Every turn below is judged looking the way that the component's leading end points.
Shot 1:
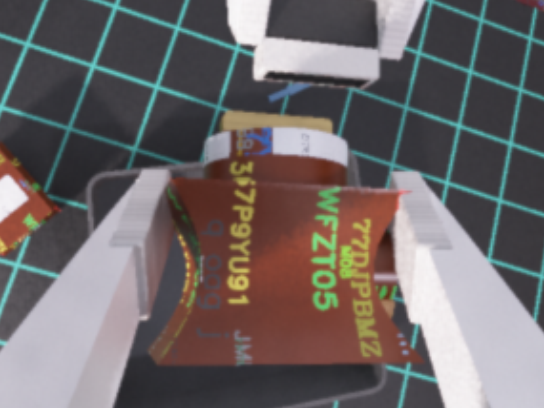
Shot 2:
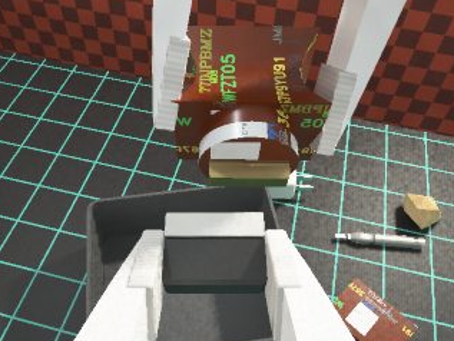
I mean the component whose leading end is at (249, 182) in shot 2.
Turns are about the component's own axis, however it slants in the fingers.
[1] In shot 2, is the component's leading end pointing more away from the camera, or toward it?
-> Toward

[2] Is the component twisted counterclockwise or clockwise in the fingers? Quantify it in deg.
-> 15° clockwise

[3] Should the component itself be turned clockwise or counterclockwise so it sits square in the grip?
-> Counterclockwise
